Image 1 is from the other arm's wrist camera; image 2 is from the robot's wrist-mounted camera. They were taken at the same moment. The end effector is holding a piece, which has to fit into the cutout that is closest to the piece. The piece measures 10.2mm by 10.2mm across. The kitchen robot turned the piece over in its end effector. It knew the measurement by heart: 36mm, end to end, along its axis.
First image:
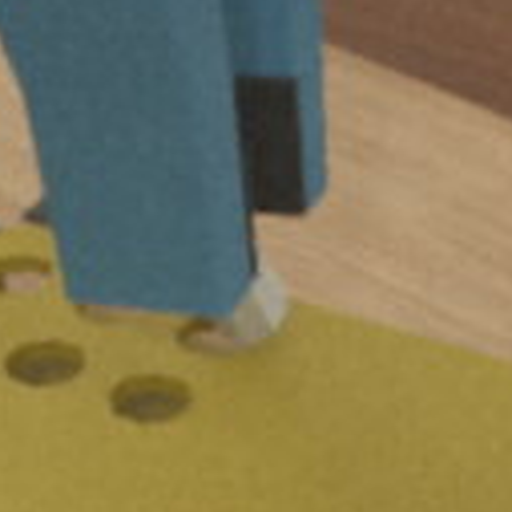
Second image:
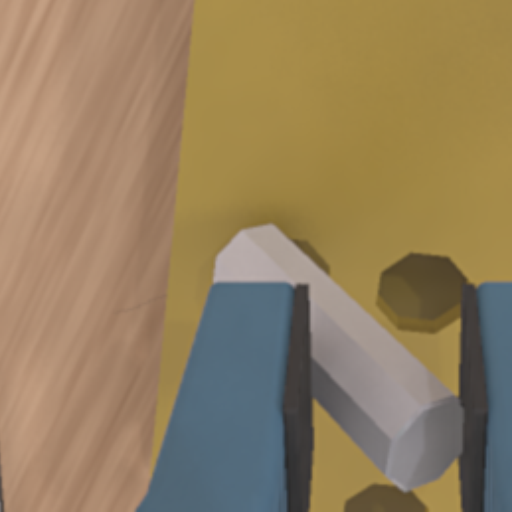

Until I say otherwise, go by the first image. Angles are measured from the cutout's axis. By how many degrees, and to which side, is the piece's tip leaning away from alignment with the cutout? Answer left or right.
16 degrees, right
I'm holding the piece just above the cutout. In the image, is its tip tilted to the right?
Yes
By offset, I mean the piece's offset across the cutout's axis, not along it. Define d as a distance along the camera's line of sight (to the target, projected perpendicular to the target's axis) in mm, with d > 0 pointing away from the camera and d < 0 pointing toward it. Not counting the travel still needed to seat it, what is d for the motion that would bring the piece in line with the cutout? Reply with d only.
-1.8
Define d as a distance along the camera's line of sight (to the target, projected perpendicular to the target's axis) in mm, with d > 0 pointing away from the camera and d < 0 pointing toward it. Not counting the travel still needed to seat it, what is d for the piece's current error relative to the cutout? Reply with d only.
1.8
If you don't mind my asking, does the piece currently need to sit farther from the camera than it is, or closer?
closer
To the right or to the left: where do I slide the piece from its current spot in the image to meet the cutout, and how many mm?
To the left, 5.0 mm
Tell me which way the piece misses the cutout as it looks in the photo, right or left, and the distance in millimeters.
Right, 5.0 millimeters
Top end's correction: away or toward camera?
away
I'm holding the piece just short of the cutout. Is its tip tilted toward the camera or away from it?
Away from the camera.
